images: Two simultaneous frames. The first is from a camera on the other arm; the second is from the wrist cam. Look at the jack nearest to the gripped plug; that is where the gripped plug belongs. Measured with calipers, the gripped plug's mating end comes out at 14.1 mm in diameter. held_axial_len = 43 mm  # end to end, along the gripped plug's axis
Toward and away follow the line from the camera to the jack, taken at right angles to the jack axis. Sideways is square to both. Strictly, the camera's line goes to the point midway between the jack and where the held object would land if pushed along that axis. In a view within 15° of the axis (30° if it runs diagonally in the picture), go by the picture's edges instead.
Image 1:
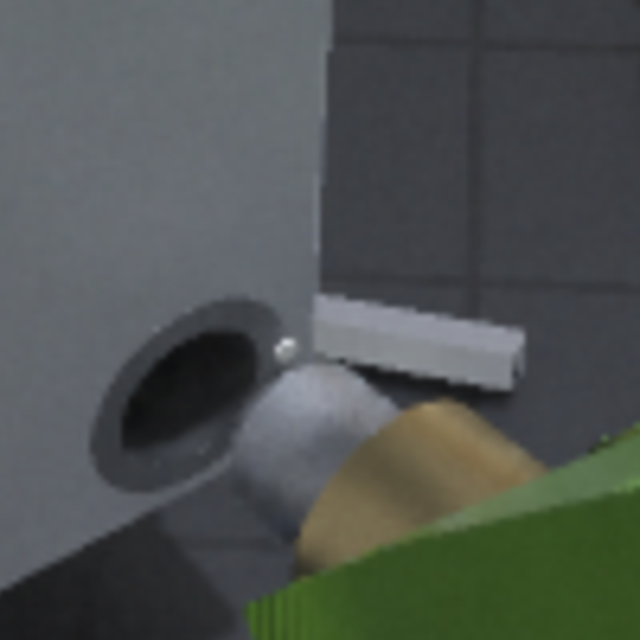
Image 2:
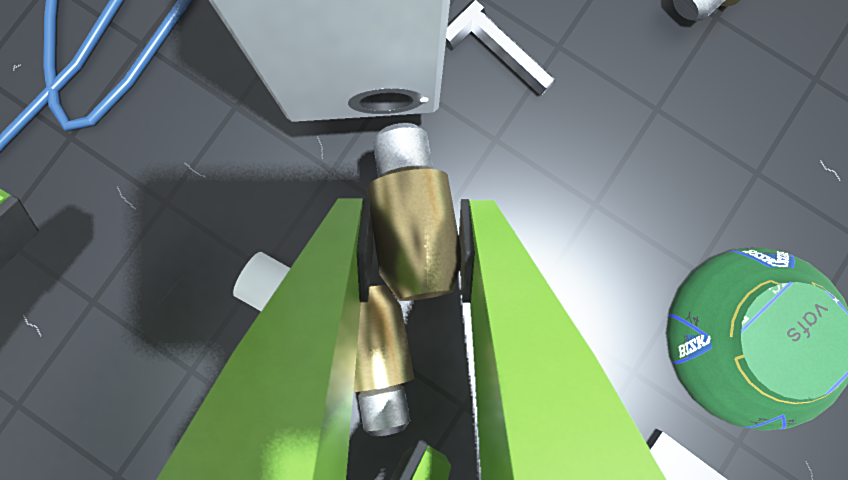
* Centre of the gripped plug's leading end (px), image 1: (276,423)
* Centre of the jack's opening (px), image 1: (189,397)
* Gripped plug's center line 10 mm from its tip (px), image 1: (356,488)
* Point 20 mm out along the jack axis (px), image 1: (326,548)
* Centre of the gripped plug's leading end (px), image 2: (398,130)
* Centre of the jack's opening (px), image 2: (386,101)
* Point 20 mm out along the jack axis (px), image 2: (391,176)
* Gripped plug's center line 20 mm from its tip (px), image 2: (411,205)
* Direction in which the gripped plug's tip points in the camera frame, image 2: [-0.16, -0.97, 0.19]
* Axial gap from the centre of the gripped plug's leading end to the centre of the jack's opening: 9 mm
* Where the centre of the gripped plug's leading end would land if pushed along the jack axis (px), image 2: (396,97)
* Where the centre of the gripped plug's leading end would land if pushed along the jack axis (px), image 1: (216,358)

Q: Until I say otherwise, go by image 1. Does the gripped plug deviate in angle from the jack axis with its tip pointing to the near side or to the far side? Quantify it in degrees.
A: 1° to the far side

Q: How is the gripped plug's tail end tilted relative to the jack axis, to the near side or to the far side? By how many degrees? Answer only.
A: 1° to the near side

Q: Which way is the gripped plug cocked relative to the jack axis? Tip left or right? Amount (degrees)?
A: 7° left

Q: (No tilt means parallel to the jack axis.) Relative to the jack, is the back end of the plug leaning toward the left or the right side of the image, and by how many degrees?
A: Toward the right side, 7 degrees
